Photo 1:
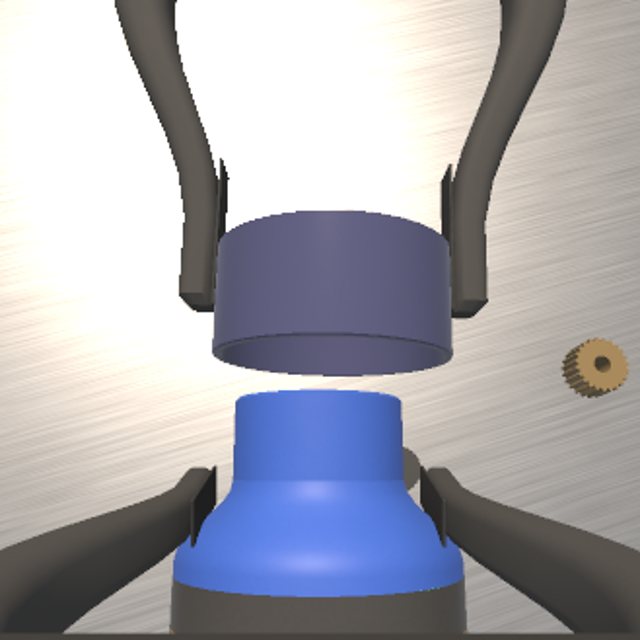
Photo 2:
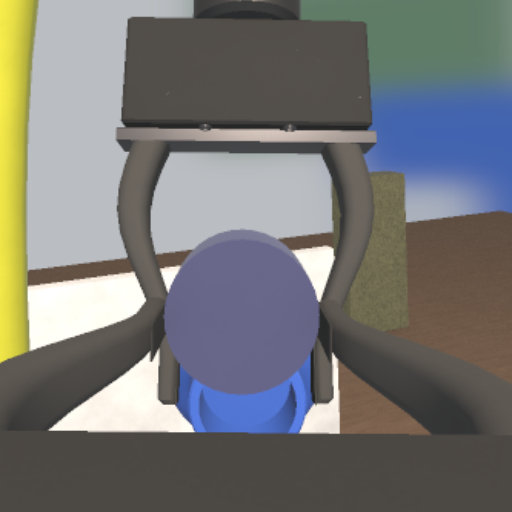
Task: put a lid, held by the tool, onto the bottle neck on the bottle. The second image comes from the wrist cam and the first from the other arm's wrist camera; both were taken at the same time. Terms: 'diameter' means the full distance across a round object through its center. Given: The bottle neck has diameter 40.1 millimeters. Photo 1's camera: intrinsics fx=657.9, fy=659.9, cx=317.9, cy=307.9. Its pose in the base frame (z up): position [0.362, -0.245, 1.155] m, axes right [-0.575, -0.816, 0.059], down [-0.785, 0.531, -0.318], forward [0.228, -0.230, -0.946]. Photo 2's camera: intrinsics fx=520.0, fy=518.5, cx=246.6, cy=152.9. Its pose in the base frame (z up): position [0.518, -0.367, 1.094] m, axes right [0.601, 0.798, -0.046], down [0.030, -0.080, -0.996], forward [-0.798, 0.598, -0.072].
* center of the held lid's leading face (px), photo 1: (331, 359)
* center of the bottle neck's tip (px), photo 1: (318, 399)
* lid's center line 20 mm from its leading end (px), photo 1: (333, 258)
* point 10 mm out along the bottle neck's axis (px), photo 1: (318, 358)
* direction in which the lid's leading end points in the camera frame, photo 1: [-0.02, 0.97, -0.25]
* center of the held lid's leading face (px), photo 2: (241, 297)
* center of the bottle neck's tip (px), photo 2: (247, 405)
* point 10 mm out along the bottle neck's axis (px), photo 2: (248, 420)
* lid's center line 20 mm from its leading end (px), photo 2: (241, 316)
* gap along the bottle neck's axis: 3.4 mm
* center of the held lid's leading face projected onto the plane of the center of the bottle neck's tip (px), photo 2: (241, 294)
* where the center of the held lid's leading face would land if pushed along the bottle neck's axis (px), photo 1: (331, 377)
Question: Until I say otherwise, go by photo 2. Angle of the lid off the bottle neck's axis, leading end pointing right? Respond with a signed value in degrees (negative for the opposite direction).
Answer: +1
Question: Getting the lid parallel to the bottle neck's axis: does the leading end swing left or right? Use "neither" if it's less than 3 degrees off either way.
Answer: neither
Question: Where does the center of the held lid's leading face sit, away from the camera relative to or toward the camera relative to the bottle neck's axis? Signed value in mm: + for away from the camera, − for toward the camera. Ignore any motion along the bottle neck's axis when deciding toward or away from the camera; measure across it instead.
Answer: -37.2
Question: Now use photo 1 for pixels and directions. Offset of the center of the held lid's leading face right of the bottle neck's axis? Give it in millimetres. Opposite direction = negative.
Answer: +2.9
